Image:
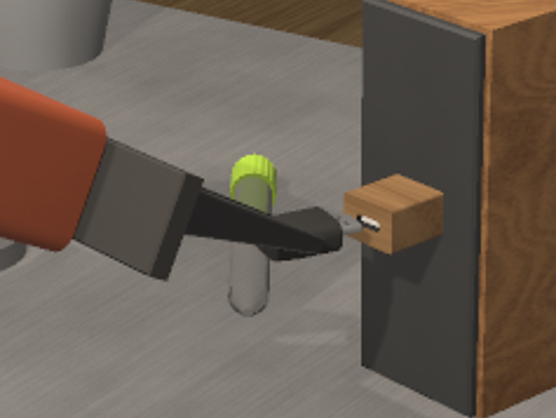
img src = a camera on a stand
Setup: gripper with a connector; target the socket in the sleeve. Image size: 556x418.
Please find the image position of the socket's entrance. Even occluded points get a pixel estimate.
[367, 223]

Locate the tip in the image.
[354, 222]

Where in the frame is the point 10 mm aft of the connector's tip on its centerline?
[318, 230]

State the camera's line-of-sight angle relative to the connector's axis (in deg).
64

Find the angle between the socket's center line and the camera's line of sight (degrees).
51

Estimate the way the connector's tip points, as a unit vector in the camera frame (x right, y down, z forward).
[0.88, -0.23, 0.41]

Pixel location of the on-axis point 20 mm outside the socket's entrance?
[307, 245]

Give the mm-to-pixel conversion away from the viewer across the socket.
2.5

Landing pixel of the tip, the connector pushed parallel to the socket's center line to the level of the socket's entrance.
[367, 217]

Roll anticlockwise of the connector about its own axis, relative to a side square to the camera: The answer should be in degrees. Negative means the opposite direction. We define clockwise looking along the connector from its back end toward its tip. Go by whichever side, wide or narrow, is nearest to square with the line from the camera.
-26

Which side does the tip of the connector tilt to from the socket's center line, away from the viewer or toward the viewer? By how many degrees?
13° toward

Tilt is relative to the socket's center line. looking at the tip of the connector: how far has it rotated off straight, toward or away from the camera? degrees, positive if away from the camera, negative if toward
-13°

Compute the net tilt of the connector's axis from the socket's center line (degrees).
15
